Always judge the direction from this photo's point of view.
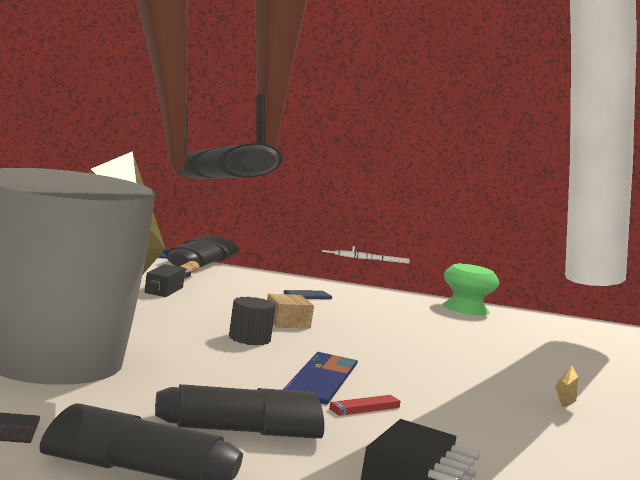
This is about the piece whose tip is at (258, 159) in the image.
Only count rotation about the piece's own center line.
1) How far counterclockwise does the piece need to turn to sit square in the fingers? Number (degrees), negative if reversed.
-5.3
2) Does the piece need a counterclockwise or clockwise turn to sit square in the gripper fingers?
clockwise
